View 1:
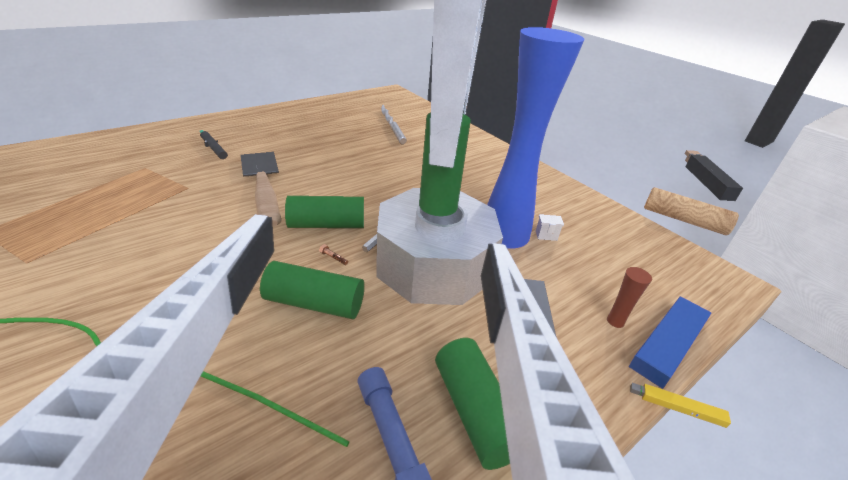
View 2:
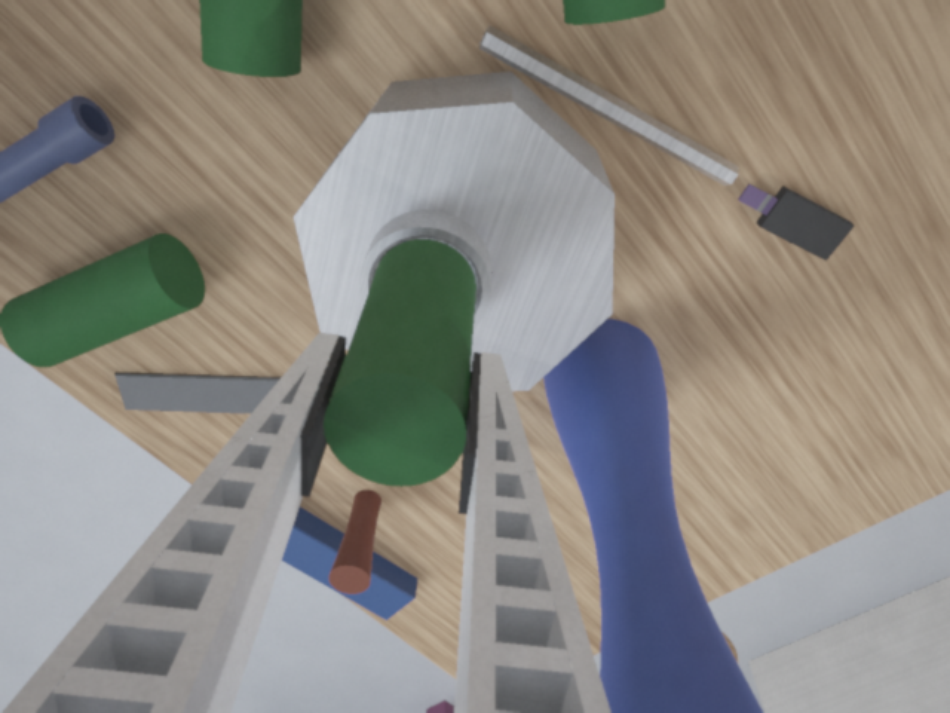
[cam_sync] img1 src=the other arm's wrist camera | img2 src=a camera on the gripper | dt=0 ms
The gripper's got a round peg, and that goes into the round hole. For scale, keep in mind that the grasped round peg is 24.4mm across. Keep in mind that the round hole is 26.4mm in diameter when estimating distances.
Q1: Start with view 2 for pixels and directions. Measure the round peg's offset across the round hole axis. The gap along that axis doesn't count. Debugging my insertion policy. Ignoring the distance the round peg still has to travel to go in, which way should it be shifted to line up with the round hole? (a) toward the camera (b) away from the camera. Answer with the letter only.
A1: b

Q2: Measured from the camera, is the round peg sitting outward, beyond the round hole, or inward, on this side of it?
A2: Inward
